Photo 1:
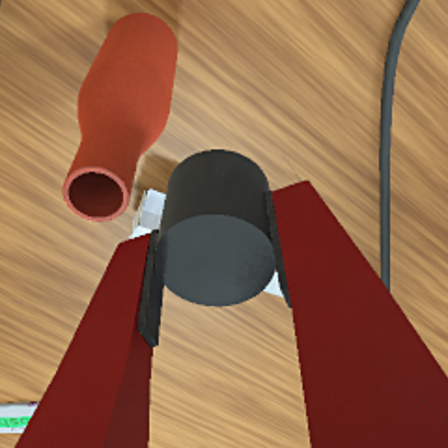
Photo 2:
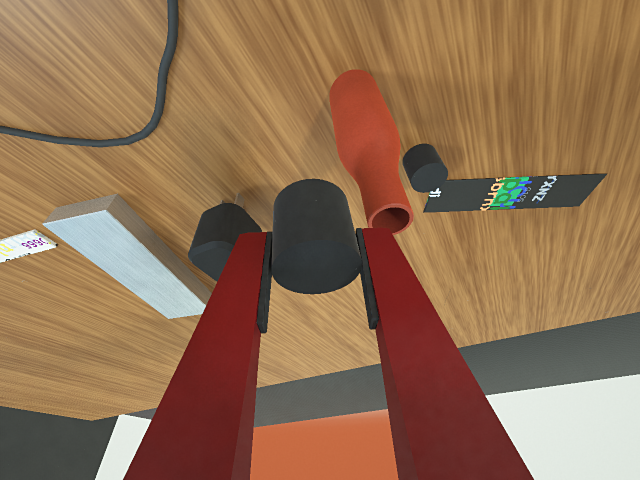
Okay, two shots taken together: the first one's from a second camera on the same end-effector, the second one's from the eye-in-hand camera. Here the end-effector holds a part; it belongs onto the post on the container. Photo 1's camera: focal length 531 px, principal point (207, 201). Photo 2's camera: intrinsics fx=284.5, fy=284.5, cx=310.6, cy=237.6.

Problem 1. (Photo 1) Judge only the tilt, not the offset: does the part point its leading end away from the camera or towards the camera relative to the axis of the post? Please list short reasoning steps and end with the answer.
If it were straight, the part would be seen about 33° from end-on
It's seen about 34° from end-on
Its rear end leans 34 - 33 = 1° away from the camera, so its leading end points towards the camera
=> towards
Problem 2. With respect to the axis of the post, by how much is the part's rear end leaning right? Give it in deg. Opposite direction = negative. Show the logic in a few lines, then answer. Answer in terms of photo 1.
Leading end at (218, 193)
10 mm back along its center line: (216, 226)
If it were straight, that would be at (219, 225)
The difference has a component of 2.3 px left
At about 5.86 px/mm, that's 2.3 / 5.86 = 0.4 mm
Its rear end leans asin(0.4 / 10) = 2° that way, so its leading end points right
=> -2
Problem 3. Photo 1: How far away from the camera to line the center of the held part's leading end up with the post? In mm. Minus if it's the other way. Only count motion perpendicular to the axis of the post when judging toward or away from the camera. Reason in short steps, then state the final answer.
Photo 1: leading end at (218, 193), post at (95, 195)
Photo 2: leading end at (310, 208), post at (390, 221)
Let g be the gap along the axis, d the offset away from photo 1's camera, and s the offset to the right in photo 1
s ≈ 22.5 mm
In photo 1 it looks -7.0 mm out along the axis: 0.58 g + 0.8 d - 0.16 s = -7.0
In photo 2 it looks -8.8 mm out along the axis: 0.73 g - 0.41 d - 0.55 s = -8.8
Solving: g = 1.8 mm, d = -5.5 mm
=> 5.5
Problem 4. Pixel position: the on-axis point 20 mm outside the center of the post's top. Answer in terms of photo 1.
(73, 265)
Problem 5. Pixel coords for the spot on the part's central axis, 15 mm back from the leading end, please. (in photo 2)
(315, 254)
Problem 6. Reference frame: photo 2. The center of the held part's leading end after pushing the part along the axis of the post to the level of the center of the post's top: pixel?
(310, 204)
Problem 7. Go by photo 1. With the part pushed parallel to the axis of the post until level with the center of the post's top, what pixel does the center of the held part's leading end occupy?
(218, 188)
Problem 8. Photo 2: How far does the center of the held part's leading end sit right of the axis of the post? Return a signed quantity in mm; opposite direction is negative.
-20.2
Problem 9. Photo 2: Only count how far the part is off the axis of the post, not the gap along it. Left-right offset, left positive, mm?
20.2 mm
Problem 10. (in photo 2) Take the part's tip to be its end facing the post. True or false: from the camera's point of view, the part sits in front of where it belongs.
True
